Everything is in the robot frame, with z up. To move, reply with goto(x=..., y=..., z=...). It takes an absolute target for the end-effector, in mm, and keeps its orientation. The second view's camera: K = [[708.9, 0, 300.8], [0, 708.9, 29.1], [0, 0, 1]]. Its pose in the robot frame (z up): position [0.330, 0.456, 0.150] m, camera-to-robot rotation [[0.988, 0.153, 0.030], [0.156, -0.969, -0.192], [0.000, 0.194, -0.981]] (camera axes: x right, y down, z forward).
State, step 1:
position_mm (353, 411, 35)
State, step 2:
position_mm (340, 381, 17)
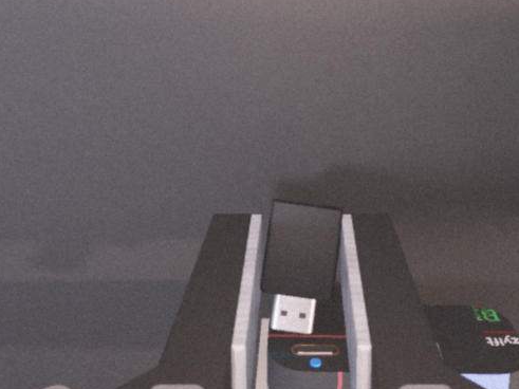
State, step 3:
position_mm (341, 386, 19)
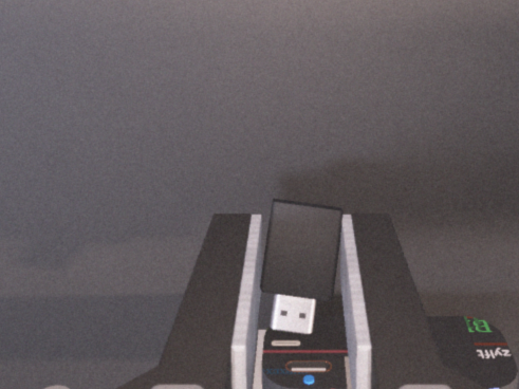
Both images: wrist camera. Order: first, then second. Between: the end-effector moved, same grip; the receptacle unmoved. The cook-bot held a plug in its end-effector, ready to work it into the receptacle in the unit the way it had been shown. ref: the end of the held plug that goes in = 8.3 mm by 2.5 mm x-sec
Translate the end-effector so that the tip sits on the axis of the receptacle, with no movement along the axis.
goto(x=344, y=387, z=19)

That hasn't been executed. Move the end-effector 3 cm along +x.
goto(x=371, y=386, z=19)
